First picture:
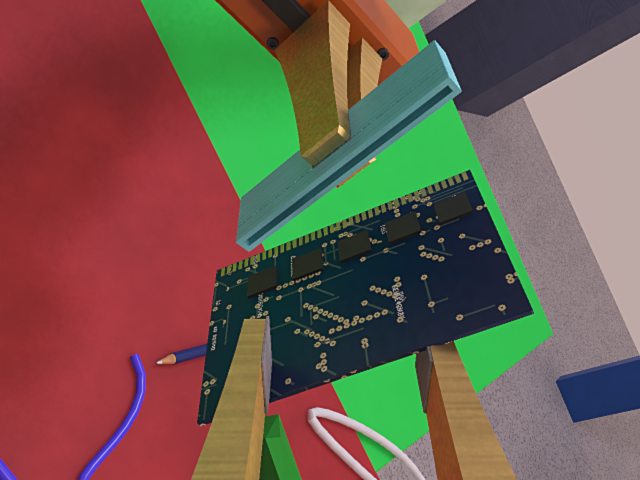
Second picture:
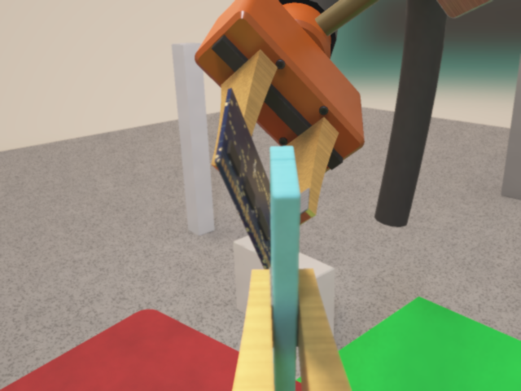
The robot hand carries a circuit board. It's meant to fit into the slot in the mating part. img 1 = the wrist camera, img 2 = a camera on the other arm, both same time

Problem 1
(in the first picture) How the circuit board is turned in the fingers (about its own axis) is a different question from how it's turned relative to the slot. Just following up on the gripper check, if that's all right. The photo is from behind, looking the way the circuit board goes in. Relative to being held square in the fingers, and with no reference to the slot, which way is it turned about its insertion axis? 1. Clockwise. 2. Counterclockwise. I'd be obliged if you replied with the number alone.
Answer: 2
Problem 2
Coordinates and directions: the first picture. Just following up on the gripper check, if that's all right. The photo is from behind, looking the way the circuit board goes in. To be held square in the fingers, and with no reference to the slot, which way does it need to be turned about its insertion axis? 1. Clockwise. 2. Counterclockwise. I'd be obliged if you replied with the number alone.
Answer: 1
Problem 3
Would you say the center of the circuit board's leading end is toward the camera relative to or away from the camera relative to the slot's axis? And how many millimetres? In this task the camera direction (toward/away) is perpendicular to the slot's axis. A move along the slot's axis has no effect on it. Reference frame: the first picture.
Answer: 8.1 mm away
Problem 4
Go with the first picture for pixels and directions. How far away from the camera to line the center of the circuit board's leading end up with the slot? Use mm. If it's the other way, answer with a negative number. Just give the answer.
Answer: -8.1
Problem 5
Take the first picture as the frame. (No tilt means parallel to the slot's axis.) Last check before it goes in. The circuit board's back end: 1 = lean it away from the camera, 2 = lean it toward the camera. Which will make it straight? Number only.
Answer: 1
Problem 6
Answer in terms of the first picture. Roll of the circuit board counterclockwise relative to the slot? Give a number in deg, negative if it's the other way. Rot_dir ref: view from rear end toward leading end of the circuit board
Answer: -18.0
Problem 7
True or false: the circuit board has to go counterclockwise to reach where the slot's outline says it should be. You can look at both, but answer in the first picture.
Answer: True.
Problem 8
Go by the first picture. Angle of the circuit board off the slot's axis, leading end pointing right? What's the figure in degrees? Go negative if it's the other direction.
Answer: -1.3
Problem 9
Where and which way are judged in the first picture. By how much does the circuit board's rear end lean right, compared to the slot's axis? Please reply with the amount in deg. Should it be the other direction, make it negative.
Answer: 1.3
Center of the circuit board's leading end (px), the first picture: x=338, y=223
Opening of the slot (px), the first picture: x=338, y=173
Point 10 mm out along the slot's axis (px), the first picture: x=340, y=193
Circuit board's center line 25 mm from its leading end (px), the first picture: x=345, y=282
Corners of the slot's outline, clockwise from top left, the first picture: x=245, y=240, x=444, y=87, x=449, y=93, x=250, y=244
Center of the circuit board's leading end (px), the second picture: x=262, y=261
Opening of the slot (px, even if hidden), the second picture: x=281, y=273
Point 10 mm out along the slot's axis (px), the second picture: x=279, y=253
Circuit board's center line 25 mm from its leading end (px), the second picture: x=263, y=215
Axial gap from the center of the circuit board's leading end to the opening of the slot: 13.6 mm
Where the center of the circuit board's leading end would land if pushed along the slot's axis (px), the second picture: x=263, y=289
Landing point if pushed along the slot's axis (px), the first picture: x=335, y=195
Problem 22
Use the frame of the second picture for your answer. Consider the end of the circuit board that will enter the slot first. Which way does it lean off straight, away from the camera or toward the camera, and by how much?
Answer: Away from the camera, 2.7°
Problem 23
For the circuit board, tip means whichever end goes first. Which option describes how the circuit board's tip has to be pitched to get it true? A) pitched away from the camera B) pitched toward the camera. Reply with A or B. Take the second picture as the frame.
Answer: B
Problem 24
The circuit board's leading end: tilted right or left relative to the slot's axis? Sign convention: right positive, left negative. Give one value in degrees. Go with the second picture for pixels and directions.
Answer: -1.5
